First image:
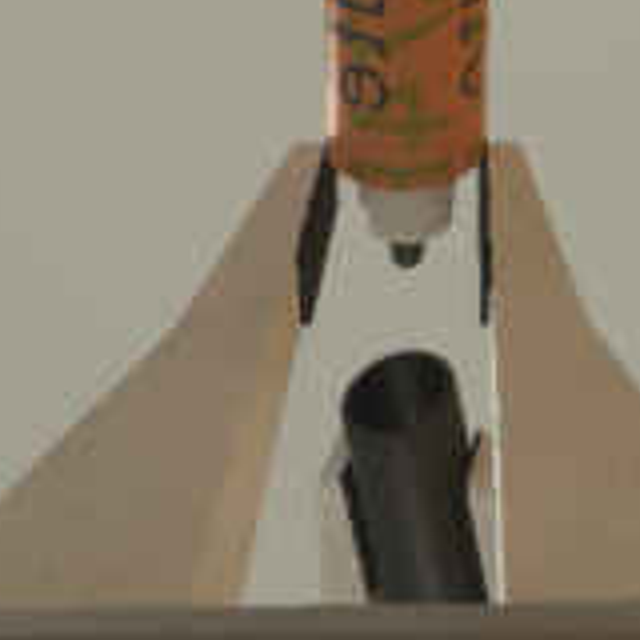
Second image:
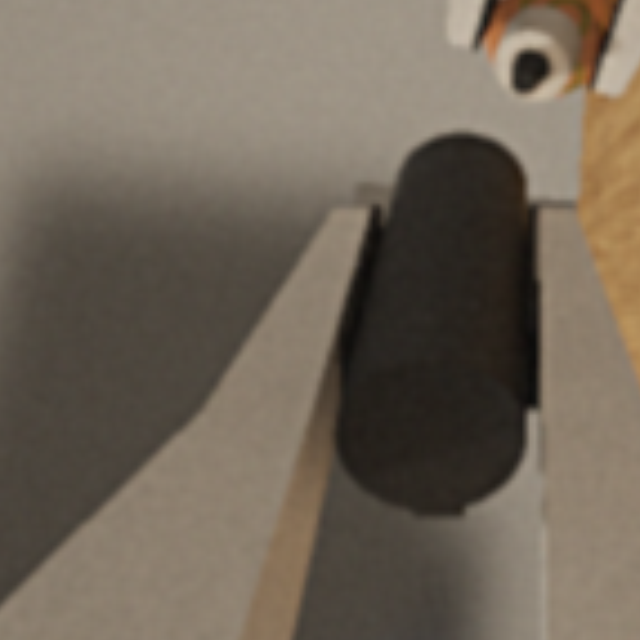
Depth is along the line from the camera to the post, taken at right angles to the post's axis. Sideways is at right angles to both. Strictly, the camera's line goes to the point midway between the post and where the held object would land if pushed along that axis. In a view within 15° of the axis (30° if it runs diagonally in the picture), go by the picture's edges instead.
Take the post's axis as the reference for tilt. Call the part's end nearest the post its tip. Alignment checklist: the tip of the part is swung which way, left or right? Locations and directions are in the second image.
left
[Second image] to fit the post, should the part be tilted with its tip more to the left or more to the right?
right
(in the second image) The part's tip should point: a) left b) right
b
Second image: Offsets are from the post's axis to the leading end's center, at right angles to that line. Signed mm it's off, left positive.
1.2 mm
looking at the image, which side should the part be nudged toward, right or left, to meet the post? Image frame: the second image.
right
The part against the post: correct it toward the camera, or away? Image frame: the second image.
toward the camera
